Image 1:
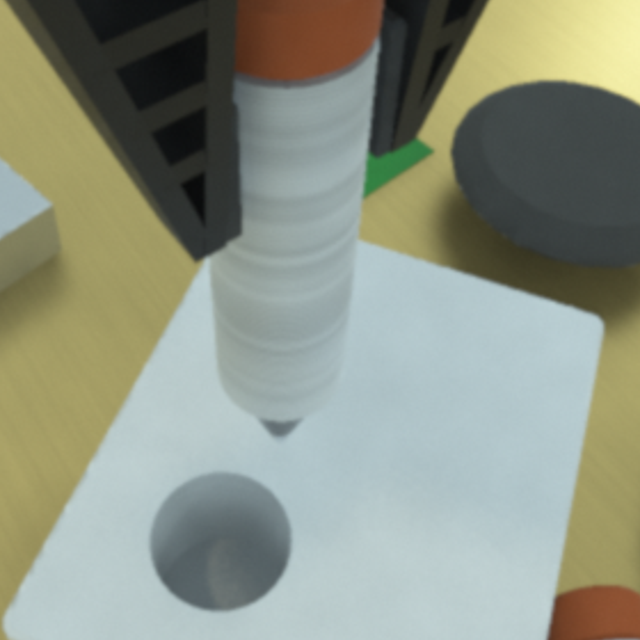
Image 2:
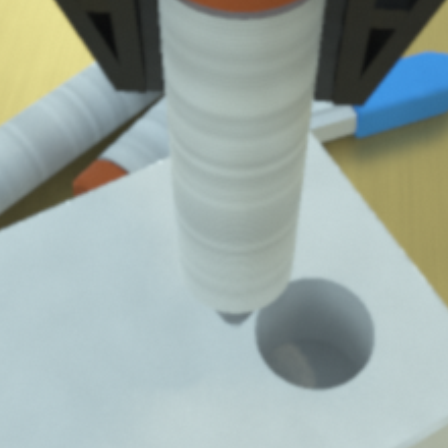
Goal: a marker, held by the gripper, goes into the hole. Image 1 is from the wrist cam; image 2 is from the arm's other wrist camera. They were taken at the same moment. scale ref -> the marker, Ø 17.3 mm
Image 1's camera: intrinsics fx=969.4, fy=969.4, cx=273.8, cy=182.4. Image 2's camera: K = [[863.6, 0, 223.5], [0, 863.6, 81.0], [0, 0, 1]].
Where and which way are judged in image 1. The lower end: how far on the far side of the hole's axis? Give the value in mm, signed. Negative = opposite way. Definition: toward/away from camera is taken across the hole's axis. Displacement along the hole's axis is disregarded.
12.0
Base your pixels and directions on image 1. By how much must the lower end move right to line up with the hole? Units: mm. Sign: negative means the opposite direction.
-8.3
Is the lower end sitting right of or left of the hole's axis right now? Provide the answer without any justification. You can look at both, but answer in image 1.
Right
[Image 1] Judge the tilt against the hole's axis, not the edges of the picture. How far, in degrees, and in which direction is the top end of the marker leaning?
2° to the left
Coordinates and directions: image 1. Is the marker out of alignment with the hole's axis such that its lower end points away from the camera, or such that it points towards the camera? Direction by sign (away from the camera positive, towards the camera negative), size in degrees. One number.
1
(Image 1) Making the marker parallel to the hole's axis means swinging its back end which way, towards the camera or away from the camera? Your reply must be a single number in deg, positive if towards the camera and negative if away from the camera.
-1
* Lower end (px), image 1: (279, 437)
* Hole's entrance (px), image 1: (221, 538)
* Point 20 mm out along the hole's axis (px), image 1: (220, 477)
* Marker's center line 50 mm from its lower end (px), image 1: (282, 231)
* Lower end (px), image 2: (234, 324)
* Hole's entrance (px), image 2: (314, 331)
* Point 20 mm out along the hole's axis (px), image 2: (319, 274)
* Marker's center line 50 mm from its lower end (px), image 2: (238, 143)
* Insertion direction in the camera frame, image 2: [0.04, 0.67, 0.74]
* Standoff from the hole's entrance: 9.6 mm
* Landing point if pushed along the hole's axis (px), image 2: (235, 350)
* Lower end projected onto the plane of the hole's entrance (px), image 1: (277, 466)
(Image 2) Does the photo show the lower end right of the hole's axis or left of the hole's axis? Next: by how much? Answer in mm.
Left, 14.0 mm
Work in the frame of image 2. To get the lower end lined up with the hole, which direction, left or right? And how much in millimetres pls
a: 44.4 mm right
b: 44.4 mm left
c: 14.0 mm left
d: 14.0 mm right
d
